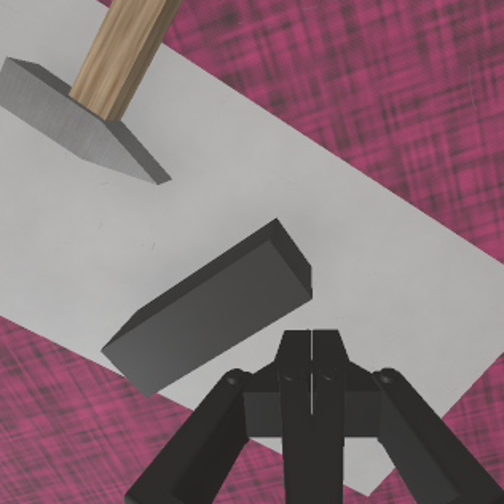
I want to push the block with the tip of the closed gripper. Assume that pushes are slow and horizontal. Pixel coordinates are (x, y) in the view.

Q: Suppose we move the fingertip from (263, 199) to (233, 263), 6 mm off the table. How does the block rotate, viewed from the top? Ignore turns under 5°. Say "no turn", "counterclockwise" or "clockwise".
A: clockwise
